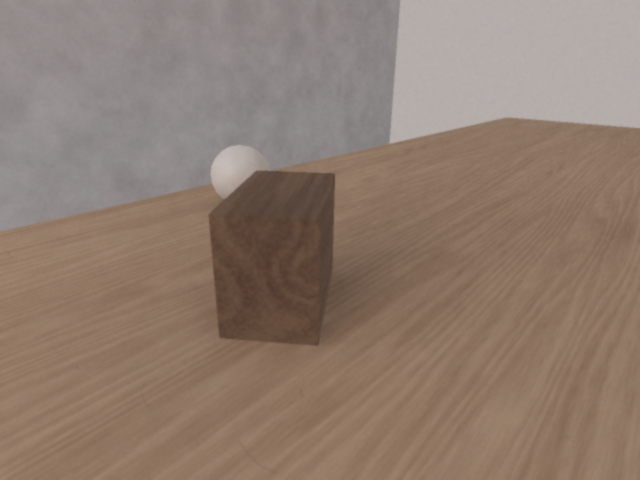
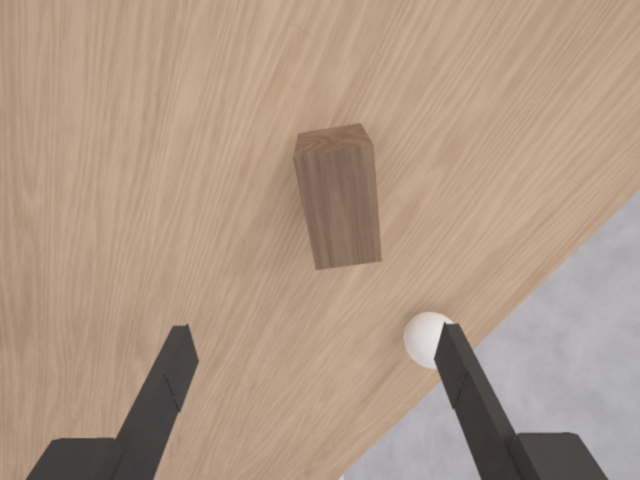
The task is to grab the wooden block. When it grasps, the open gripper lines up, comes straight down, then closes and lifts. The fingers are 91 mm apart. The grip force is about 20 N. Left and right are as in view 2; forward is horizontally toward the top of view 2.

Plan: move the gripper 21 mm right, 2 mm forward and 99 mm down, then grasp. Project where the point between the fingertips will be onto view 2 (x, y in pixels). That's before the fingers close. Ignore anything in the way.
[349, 216]

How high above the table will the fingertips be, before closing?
30 mm

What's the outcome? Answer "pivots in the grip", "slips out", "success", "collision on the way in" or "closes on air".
success
